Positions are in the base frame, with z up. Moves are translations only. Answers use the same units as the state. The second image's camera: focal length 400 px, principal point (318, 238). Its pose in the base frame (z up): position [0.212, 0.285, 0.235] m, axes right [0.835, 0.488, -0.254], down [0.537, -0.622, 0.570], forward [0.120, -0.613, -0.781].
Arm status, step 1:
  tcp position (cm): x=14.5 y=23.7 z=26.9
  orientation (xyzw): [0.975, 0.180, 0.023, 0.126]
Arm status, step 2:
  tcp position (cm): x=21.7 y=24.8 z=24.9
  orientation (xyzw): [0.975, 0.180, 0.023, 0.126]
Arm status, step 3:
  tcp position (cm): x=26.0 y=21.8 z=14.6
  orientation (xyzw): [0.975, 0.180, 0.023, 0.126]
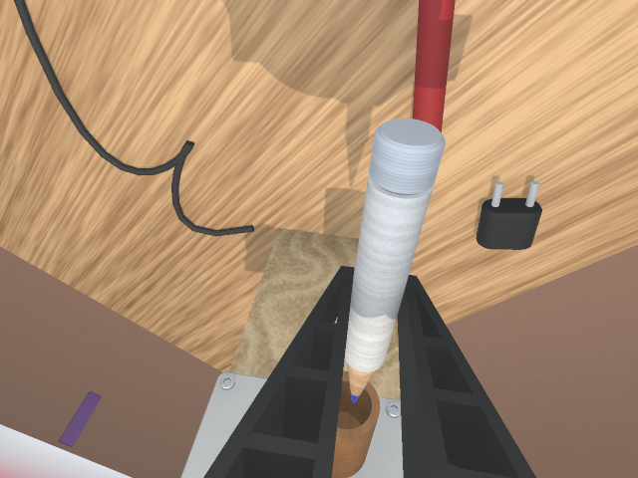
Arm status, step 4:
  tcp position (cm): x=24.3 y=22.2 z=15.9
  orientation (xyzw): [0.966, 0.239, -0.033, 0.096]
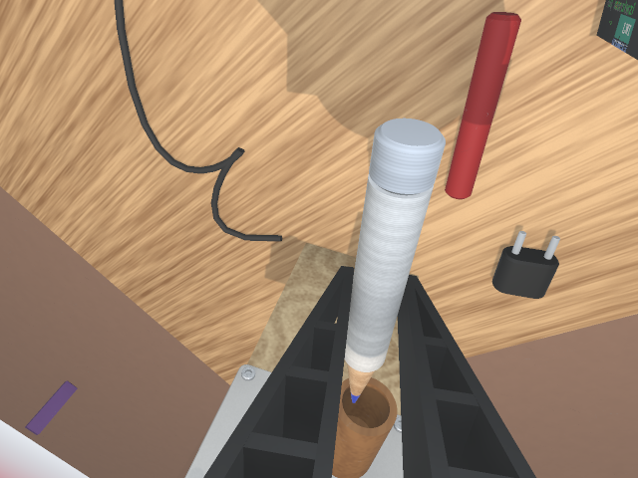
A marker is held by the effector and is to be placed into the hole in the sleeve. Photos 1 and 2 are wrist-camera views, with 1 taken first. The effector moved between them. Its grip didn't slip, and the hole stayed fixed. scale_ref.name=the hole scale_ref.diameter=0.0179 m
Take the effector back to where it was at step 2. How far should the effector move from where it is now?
x=-2.6 y=2.6 z=9.0
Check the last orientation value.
[0.966, 0.239, -0.033, 0.096]
